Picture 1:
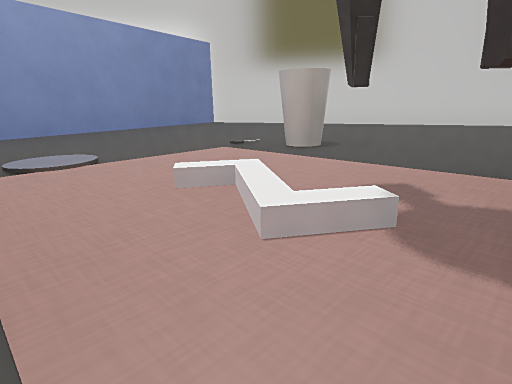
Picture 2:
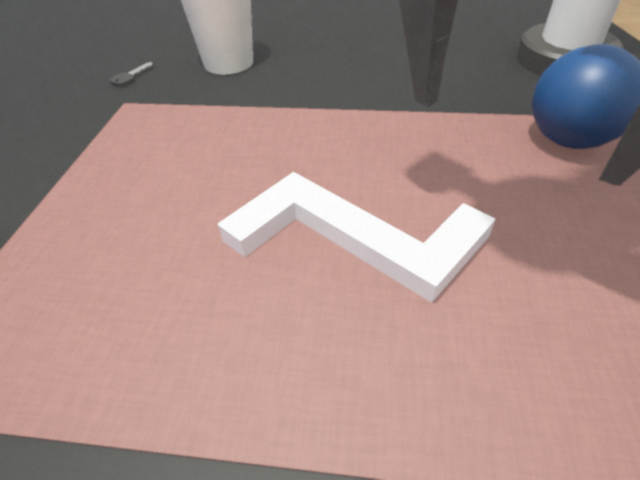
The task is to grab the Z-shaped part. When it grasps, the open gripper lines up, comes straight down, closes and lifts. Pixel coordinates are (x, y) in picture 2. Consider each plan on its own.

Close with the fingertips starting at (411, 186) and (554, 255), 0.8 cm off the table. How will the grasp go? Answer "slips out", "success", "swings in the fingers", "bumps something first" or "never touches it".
success

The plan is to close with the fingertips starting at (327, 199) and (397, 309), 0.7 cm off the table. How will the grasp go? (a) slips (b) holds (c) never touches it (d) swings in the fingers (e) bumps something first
e

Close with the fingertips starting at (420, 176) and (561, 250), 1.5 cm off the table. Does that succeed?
No.

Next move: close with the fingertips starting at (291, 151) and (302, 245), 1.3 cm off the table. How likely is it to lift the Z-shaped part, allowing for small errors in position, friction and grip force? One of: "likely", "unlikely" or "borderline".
likely

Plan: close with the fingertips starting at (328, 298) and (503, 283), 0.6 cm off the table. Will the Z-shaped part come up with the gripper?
No.

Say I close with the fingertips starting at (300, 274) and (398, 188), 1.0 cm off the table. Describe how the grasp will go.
It's held firmly, and lifts cleanly.

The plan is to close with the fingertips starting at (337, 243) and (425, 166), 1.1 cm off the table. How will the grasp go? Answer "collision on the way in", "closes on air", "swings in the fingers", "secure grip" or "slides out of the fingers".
secure grip

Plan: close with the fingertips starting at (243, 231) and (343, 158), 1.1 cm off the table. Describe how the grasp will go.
A finger hits the Z-shaped part on the way in.

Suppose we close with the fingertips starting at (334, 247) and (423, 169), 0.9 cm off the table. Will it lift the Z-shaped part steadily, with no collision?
Yes

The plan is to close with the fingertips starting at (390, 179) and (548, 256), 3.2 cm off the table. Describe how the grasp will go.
The fingers miss it, and close on air.
